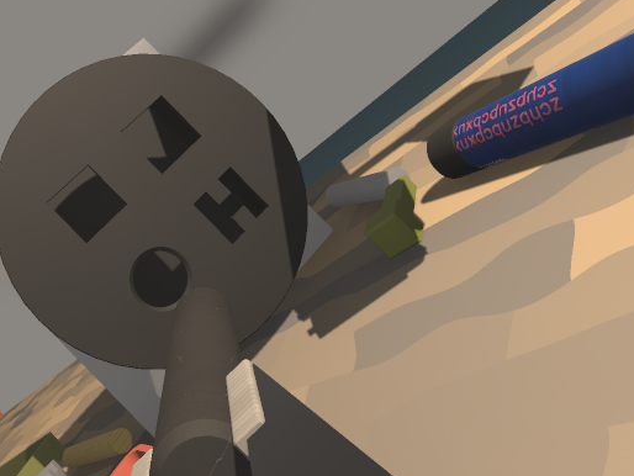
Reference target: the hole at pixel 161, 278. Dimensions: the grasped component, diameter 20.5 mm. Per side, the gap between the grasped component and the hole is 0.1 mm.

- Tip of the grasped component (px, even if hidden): (203, 314)
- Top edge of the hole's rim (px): (161, 250)
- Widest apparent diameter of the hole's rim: 57 px
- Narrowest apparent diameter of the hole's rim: 55 px
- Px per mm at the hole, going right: 2.7
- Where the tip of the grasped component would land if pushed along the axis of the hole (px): (198, 313)
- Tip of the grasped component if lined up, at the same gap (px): (164, 278)
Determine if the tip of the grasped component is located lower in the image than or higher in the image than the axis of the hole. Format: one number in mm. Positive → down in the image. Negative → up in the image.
+12.7
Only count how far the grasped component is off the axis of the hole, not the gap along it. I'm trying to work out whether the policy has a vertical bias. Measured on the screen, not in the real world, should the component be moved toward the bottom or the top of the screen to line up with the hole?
Top
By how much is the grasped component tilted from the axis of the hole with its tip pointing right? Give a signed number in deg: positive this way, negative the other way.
+14
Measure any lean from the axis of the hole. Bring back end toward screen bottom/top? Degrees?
Toward screen top, 14°
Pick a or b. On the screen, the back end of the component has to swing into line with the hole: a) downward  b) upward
b
